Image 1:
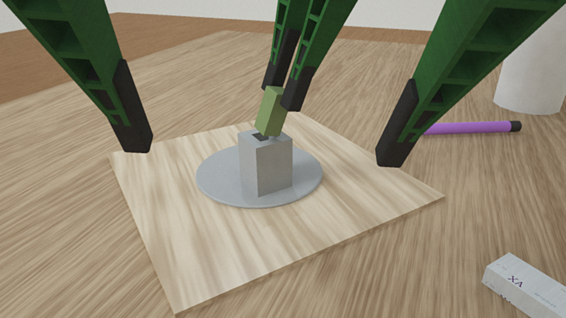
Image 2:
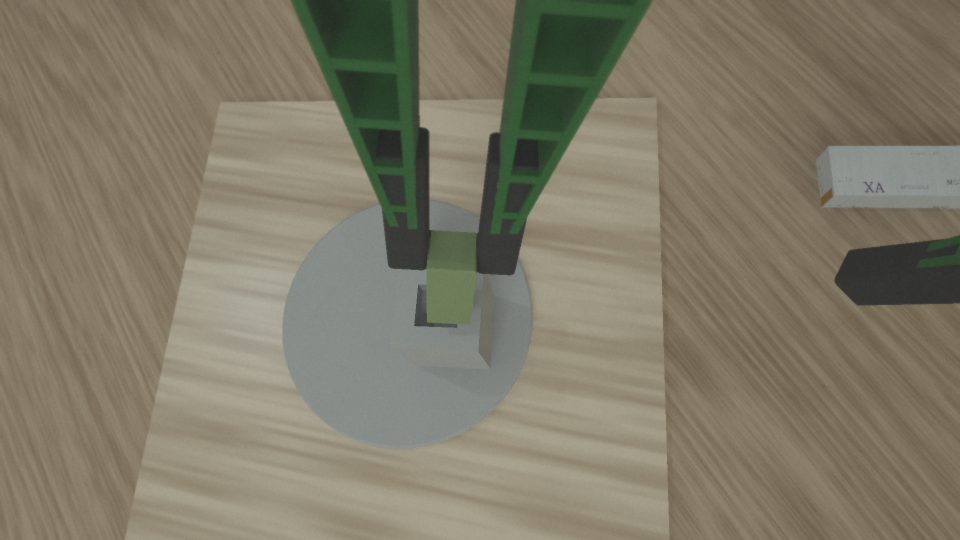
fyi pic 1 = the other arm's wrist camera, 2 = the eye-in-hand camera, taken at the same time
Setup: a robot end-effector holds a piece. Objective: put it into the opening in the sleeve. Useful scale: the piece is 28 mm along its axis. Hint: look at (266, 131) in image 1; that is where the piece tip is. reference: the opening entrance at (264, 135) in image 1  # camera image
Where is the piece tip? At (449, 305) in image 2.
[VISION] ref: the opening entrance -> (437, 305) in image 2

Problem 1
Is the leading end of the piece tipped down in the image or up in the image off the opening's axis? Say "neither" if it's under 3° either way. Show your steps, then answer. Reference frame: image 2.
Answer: Leading end at (449, 305)
20 mm back along its center line: (451, 268)
If it were straight, that would be at (437, 286)
The difference has a component of 18.8 px up in the image
At about 3.67 px/mm, that's 18.8 / 3.67 = 5.1 mm
Its top leans asin(5.1 / 20) = 15° that way, so its leading end points down in the image
Final answer: down
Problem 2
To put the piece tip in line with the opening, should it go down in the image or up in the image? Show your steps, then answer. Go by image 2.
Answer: Leading end at (449, 305), opening at (437, 305)
Gap along the axis ≈ 5.0 mm
Pushed straight in, it lands at (452, 309)
Its miss has a component of 4.1 px down in the image
Scale that way ≈ 3.24 px/mm
Offset = 4.1 / 3.24 = 1.3 mm
Final answer: up
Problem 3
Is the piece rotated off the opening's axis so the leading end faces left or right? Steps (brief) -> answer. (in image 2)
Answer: Leading end at (449, 305)
20 mm back along its center line: (451, 268)
If it were straight, that would be at (437, 286)
The difference has a component of 13.4 px right
At about 3.78 px/mm, that's 13.4 / 3.78 = 3.5 mm
Its top leans asin(3.5 / 20) = 10° that way, so its leading end points left
Final answer: left
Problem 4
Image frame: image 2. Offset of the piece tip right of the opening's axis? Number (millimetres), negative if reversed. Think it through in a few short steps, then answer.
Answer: Leading end at (449, 305), opening at (437, 305)
Gap along the axis ≈ 5.0 mm
Pushed straight in, it lands at (452, 309)
Its miss has a component of 15.1 px right
Scale that way ≈ 3.29 px/mm
Offset = 15.1 / 3.29 = 4.6 mm
Final answer: 4.6
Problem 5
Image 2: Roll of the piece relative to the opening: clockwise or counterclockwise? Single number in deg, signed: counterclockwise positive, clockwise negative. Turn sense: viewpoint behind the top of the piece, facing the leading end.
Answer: 3
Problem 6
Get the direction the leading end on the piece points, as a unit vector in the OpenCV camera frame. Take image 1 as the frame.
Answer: [-0.31, 0.84, 0.45]
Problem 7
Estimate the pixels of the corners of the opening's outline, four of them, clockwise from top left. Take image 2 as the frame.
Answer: (418, 284), (460, 285), (457, 327), (414, 326)
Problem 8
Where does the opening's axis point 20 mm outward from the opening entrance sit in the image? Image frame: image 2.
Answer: (424, 287)
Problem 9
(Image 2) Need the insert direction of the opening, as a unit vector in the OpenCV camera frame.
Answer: [0.11, 0.30, 0.95]
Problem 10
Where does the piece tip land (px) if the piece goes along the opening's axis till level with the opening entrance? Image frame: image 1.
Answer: (266, 138)
